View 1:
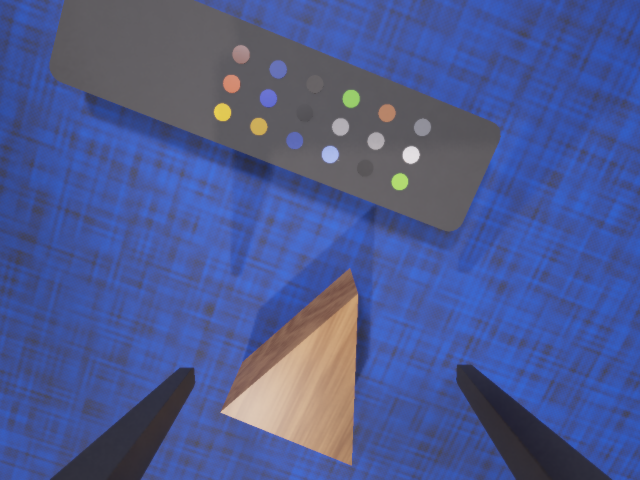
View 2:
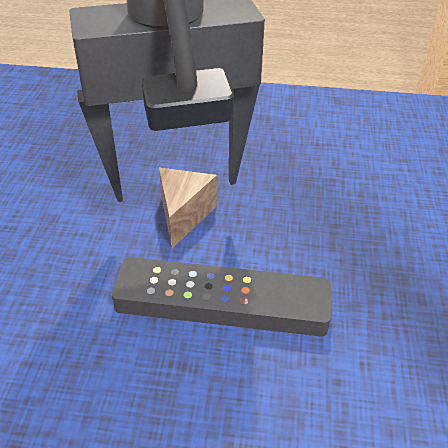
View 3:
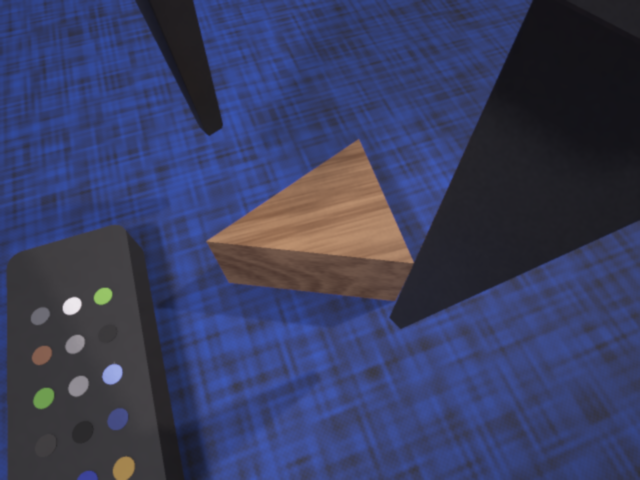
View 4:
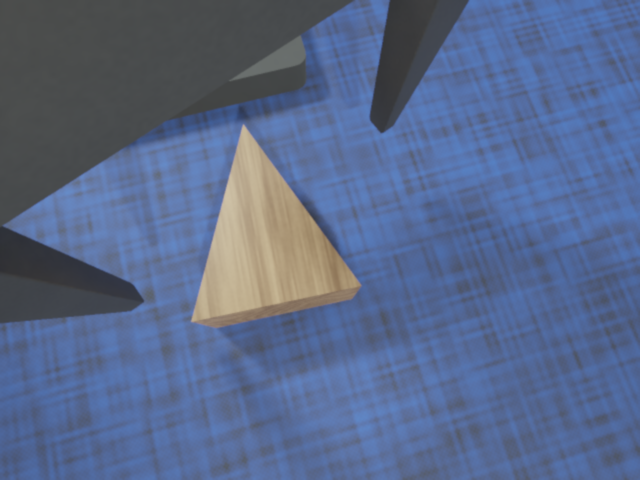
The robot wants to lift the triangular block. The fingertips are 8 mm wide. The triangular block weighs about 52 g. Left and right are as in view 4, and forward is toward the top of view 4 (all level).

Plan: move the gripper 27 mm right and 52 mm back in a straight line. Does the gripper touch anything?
No.
